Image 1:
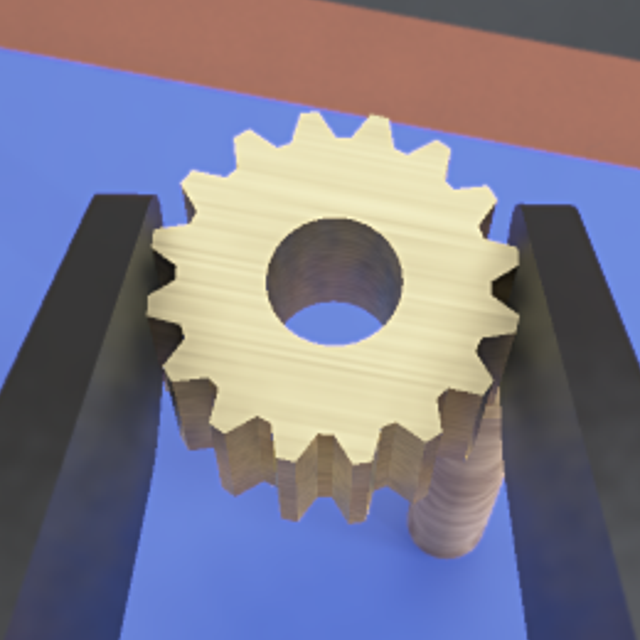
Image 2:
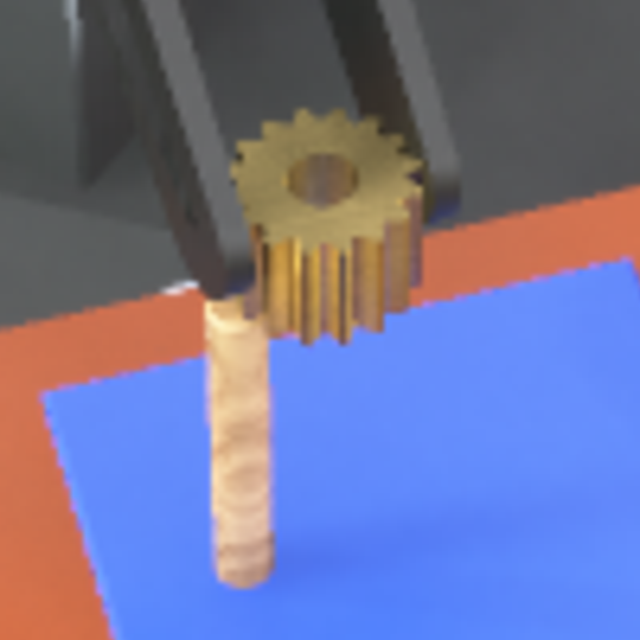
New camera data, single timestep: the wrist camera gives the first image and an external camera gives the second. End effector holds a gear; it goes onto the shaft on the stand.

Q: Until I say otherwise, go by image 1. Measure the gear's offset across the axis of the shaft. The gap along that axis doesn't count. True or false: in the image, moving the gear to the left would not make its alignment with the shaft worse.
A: False
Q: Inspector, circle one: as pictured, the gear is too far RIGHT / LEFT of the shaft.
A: Left
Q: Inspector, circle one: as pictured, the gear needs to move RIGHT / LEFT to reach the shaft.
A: Right
